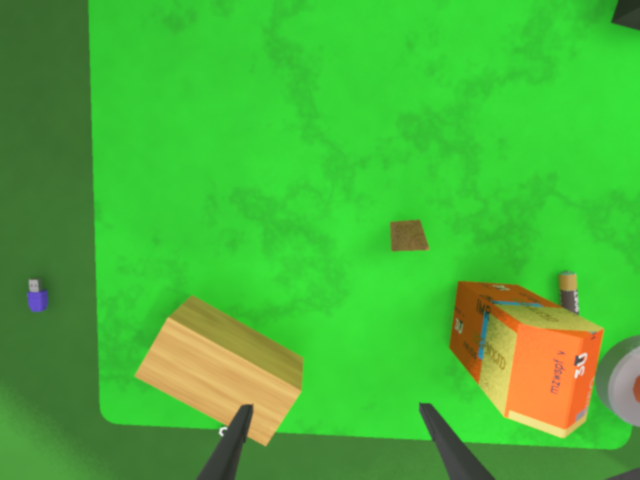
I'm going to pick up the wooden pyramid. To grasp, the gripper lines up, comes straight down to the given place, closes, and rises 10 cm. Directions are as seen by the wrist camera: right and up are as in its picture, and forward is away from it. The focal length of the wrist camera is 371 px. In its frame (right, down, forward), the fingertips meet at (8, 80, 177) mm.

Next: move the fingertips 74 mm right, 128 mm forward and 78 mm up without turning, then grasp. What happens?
It's held firmly, and lifts cleanly.

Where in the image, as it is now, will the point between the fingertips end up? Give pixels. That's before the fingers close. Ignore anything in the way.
(419, 241)

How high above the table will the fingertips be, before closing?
47 mm

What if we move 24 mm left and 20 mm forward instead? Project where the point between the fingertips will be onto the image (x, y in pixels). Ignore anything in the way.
(290, 390)

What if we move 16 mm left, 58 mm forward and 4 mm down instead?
(307, 372)

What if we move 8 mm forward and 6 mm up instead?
(335, 388)

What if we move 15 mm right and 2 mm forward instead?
(366, 404)

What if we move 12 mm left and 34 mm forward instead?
(312, 380)

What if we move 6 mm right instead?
(349, 406)

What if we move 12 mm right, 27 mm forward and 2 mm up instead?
(356, 381)
